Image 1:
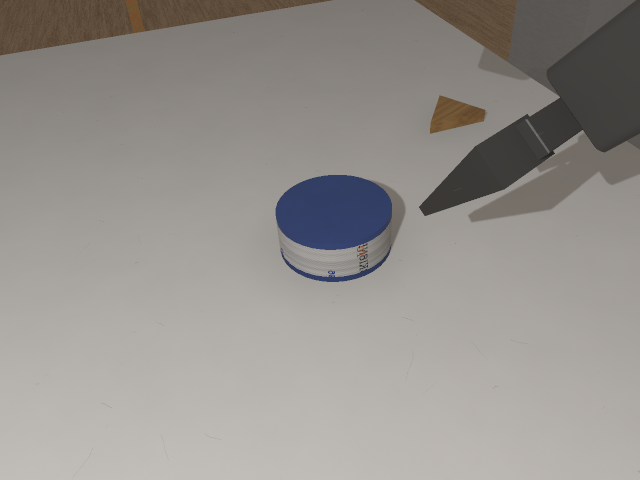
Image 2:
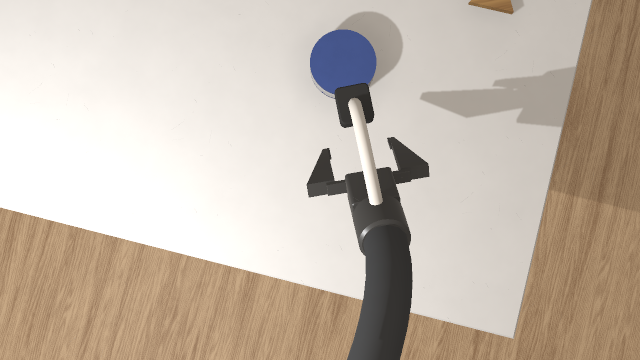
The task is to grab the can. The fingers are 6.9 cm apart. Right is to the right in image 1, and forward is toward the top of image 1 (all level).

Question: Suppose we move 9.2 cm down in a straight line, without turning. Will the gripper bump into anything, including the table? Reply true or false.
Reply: false
